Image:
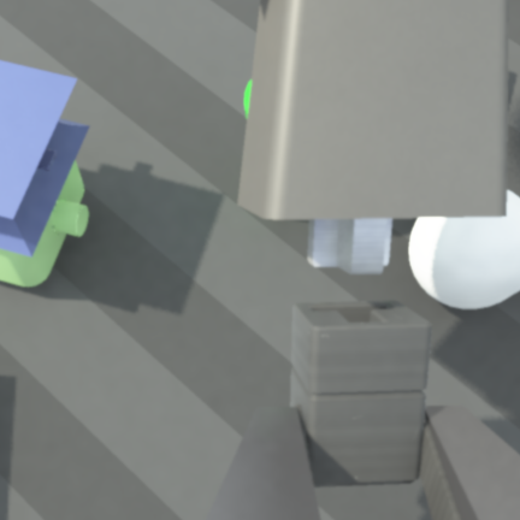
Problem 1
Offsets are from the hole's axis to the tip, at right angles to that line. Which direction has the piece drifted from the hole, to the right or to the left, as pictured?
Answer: It has drifted to the left.
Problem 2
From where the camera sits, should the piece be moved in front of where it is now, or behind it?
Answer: in front
